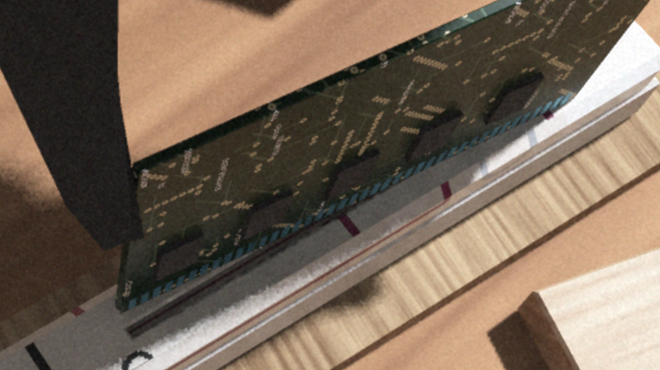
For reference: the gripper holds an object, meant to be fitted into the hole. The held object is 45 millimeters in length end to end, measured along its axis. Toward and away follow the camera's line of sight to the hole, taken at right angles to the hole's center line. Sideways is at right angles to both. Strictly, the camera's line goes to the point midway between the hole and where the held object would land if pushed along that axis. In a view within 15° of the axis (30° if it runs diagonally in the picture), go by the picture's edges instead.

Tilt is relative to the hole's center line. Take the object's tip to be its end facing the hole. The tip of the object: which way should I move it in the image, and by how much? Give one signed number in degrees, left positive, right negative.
-2°
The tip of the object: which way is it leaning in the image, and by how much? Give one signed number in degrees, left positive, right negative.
2°
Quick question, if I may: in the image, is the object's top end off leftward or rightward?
It is off 2° rightward.
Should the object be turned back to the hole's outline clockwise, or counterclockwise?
counterclockwise
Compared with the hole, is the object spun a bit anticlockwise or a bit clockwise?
clockwise
